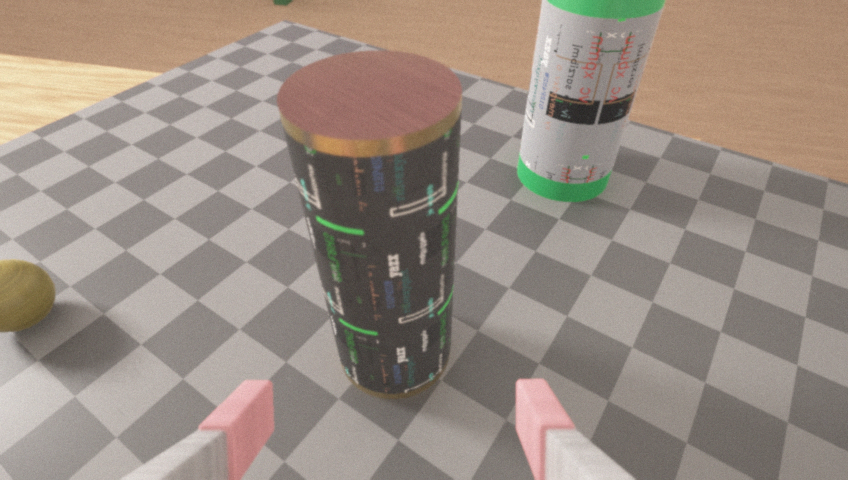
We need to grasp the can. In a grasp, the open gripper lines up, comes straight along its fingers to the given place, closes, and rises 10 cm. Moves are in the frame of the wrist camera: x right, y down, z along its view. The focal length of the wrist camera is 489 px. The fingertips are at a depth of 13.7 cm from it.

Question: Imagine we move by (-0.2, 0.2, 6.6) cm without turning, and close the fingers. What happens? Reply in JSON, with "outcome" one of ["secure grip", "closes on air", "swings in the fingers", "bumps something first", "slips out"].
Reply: {"outcome": "slips out"}

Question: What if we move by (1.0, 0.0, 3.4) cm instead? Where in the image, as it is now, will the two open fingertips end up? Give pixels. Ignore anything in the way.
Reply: (332, 373) and (527, 372)

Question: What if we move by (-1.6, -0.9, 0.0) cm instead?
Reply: (217, 372) and (459, 371)

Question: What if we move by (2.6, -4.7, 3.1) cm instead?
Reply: (375, 238) and (573, 236)

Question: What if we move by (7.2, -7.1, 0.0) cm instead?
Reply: (530, 152) and (774, 150)

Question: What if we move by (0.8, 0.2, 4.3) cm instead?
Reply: (330, 371) and (514, 370)

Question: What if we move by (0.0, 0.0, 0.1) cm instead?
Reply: (274, 405) and (515, 404)
